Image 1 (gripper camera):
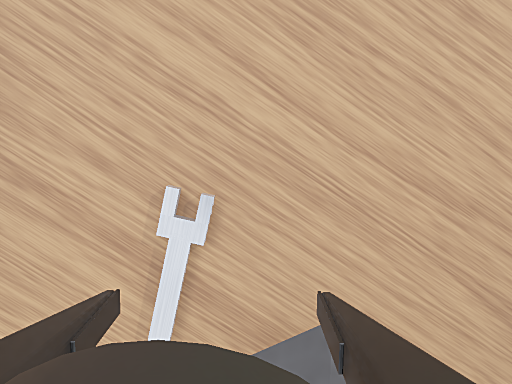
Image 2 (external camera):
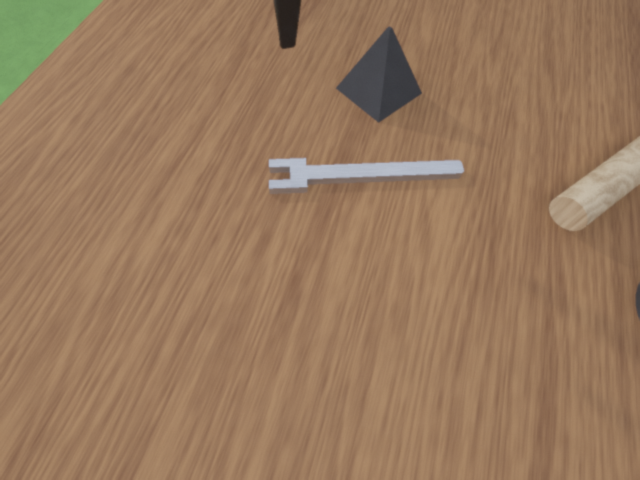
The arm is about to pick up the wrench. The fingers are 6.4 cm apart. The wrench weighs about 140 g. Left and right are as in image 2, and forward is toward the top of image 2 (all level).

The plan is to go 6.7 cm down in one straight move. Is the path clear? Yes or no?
Yes
